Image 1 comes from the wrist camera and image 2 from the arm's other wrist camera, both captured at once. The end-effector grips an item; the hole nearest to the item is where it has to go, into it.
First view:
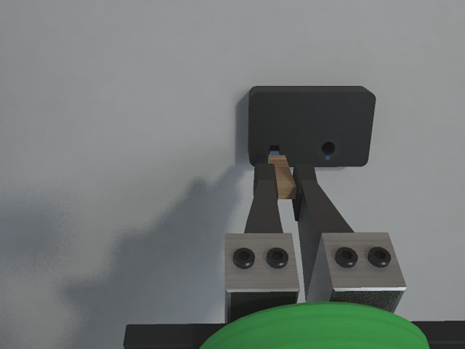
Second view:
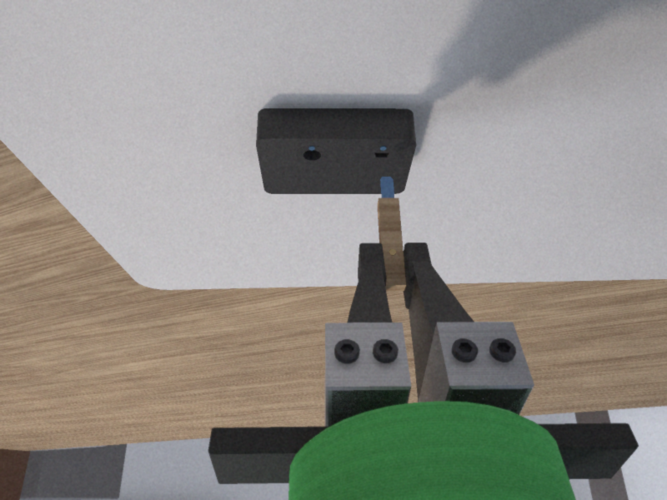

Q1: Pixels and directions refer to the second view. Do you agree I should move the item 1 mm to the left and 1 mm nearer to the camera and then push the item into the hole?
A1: Yes. It's already straight, so go ahead.
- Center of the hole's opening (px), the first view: [274, 148]
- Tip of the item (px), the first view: [274, 152]
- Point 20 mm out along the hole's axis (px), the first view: [279, 165]
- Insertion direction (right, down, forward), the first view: [-0.02, -0.38, 0.93]
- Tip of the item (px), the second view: [386, 178]
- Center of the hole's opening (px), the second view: [381, 155]
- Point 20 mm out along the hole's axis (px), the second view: [385, 206]
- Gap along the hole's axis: 8 mm
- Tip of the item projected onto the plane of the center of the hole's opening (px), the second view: [384, 157]
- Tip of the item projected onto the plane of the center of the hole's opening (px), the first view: [272, 146]
